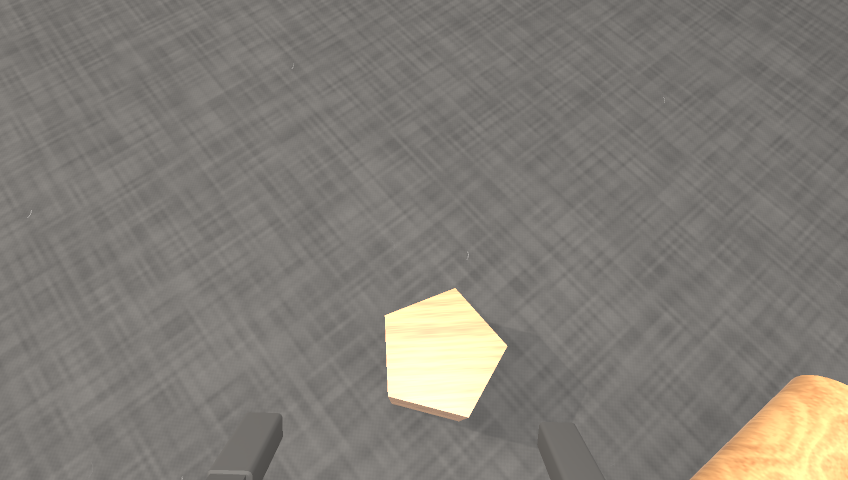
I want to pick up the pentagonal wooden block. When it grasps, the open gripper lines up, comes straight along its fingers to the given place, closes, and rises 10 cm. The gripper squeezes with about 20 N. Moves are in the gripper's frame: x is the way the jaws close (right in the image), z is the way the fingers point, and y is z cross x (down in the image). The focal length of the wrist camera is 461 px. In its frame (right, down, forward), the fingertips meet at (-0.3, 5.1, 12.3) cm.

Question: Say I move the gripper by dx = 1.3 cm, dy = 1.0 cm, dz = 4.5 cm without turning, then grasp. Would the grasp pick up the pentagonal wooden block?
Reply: No

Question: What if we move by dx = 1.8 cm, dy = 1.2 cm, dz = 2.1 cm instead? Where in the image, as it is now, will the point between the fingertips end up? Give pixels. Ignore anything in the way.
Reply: (466, 426)

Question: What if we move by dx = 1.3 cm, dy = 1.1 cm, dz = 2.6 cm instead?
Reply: (452, 413)

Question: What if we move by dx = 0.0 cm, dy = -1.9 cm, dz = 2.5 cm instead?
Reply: (414, 326)
